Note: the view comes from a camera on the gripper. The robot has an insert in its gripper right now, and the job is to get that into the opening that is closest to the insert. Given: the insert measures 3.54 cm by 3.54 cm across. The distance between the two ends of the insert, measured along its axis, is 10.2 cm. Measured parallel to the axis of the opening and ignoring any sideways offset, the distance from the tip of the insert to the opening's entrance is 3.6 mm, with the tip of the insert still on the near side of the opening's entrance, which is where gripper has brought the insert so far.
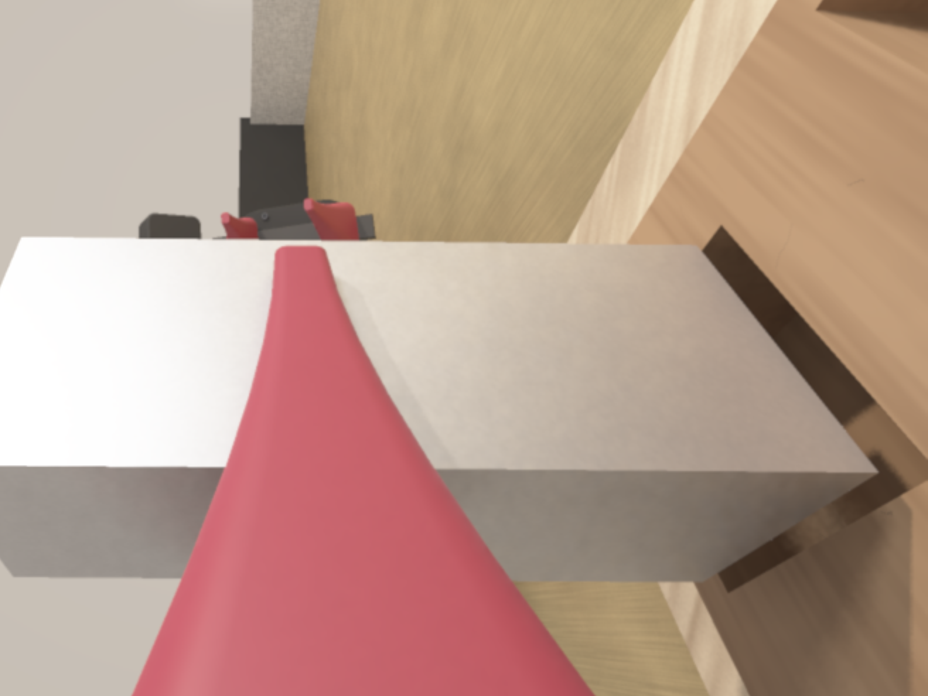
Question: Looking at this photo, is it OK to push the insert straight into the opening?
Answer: Yes. It's lined up and straight, so guide it straight in.

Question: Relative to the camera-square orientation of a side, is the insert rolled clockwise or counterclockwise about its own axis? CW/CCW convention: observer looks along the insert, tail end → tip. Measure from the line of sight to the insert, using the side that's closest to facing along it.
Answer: counterclockwise

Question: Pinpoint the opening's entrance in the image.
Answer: (724, 406)

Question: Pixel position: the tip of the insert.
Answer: (699, 412)

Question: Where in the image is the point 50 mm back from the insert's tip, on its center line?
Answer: (366, 408)

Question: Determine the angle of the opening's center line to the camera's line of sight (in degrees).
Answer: 51.7°

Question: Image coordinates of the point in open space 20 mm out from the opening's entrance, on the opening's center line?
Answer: (591, 405)

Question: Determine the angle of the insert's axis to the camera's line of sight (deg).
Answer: 53.2°

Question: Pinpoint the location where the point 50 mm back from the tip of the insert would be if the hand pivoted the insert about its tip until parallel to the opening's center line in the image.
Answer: (366, 409)

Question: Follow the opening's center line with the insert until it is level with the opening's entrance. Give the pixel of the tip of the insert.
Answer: (723, 412)
